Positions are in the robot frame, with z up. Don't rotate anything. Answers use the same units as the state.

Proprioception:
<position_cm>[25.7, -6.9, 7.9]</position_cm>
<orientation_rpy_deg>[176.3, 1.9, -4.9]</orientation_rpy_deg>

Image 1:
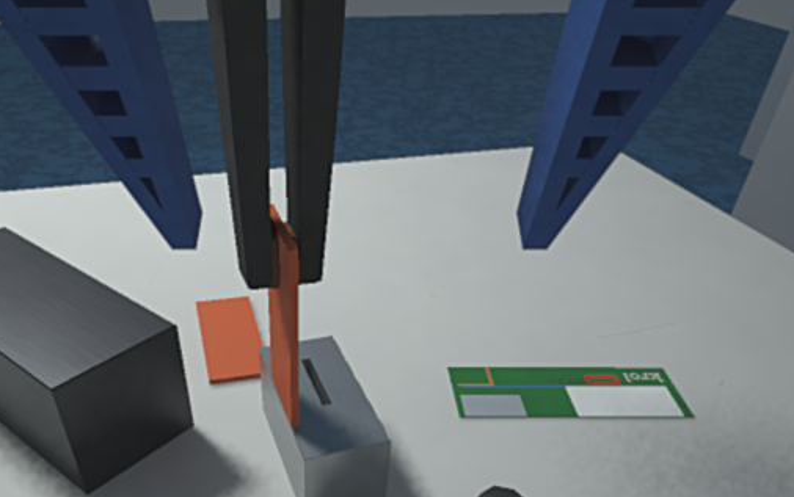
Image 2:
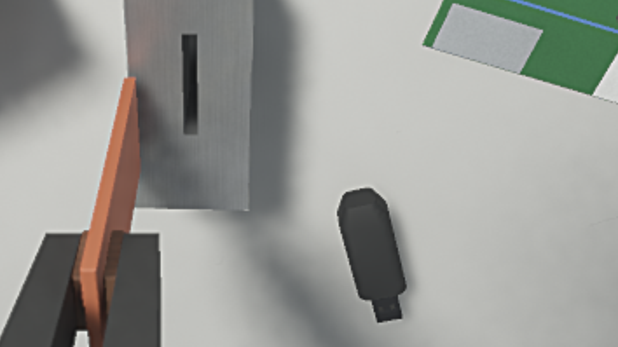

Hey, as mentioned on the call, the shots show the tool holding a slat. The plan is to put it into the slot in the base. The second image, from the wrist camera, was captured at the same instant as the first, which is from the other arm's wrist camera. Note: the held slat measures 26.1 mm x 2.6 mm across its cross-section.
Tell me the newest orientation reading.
[176.3, 1.9, -4.9]

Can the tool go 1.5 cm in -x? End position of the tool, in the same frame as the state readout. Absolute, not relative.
[24.2, -6.9, 7.9]

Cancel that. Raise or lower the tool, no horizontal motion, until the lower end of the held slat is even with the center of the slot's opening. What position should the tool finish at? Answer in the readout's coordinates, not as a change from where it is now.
[25.7, -6.9, 7.7]
